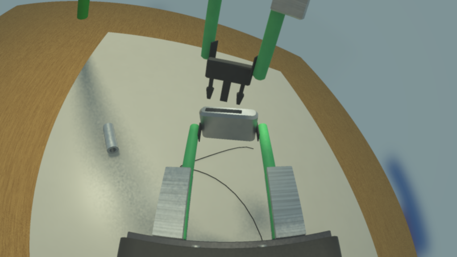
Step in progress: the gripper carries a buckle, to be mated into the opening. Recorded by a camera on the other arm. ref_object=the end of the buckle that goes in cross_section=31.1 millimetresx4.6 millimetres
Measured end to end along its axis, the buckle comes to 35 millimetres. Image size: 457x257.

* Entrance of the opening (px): (223,110)
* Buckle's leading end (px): (223,100)
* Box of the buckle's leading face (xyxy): [206, 95, 240, 105]
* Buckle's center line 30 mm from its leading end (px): (230,68)
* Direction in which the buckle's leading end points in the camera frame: [-0.18, 0.70, 0.69]
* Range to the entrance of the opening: 15.5 cm
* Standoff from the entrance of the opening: 9 mm
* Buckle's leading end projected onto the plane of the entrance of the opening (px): (223,108)

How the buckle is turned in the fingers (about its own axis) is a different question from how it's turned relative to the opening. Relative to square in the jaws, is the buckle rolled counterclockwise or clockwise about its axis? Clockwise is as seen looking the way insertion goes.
Counterclockwise

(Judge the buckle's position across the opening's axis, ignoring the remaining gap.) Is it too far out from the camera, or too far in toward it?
Too far out from the camera, 3 mm.

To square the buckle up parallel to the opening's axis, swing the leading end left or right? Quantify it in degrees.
Right, 10 deg

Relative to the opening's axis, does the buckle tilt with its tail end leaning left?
No

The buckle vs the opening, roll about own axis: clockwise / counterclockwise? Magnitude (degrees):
Counterclockwise, 2 deg

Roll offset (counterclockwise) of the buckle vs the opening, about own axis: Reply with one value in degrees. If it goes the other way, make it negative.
+2
